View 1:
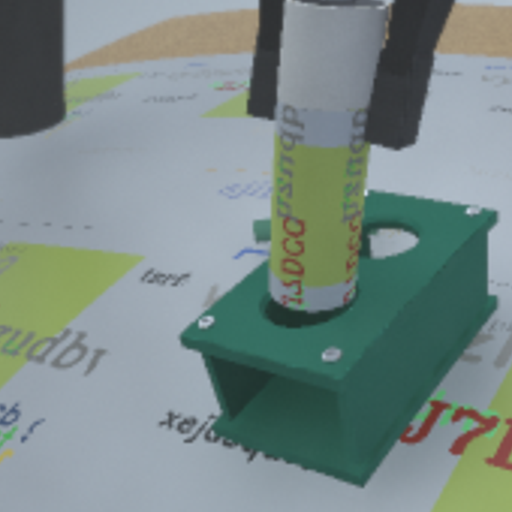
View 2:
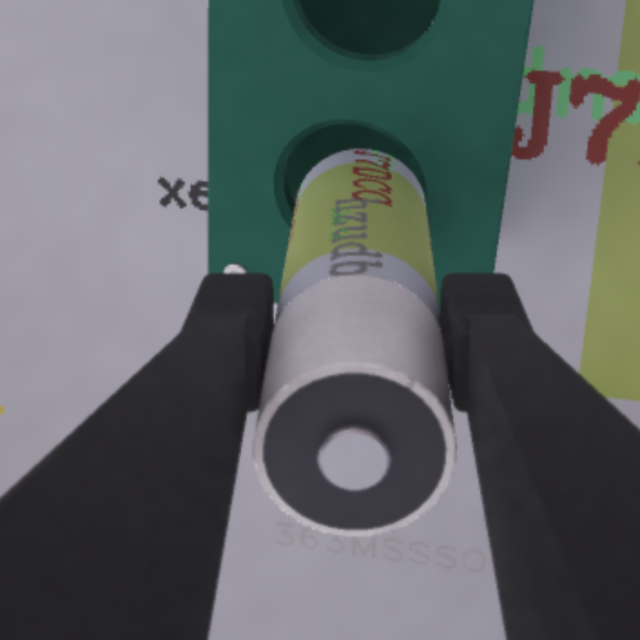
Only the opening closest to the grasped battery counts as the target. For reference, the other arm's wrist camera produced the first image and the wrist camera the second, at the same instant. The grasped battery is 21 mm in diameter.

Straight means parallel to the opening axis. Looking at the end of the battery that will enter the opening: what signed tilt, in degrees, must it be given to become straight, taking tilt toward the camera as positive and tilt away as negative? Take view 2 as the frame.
9°

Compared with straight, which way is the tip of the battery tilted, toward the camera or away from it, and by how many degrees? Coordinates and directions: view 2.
Away from the camera, 9°

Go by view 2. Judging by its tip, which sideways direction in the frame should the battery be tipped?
Right

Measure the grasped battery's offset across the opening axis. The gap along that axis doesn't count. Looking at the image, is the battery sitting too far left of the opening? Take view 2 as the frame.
No
